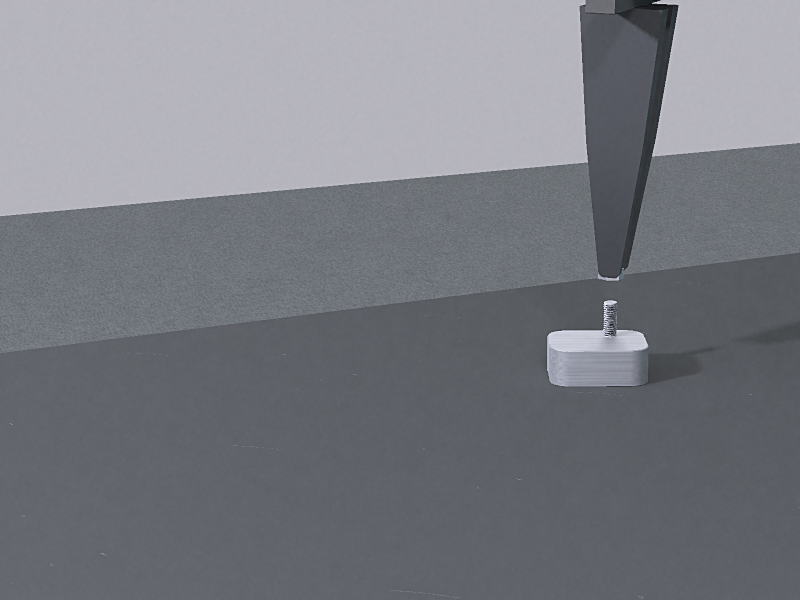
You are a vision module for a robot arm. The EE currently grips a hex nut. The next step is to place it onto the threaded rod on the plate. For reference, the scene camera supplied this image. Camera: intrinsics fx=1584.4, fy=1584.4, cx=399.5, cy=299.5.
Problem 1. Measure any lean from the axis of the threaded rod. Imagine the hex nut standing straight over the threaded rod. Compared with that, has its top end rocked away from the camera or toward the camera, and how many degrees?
Away from the camera, 7.7 degrees.

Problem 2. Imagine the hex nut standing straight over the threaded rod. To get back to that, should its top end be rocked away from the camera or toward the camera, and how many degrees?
Toward the camera, 7.7 degrees.

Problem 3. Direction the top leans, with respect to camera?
Away from the camera.
